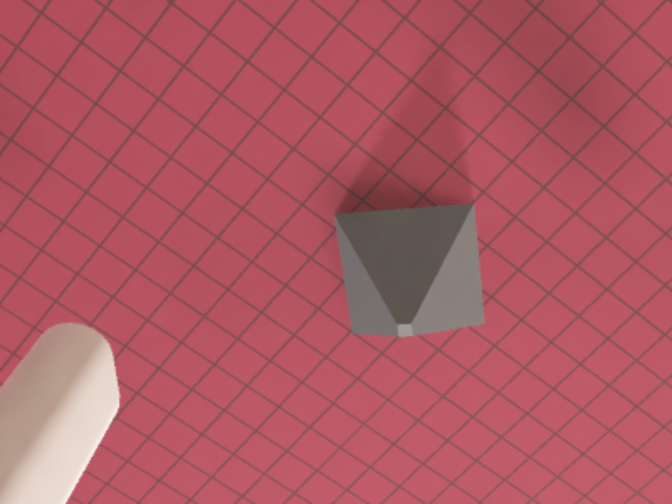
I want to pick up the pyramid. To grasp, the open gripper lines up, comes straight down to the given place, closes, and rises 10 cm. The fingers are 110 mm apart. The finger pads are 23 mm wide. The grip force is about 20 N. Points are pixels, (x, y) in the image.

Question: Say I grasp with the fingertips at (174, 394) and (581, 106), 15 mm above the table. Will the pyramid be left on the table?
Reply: Yes.
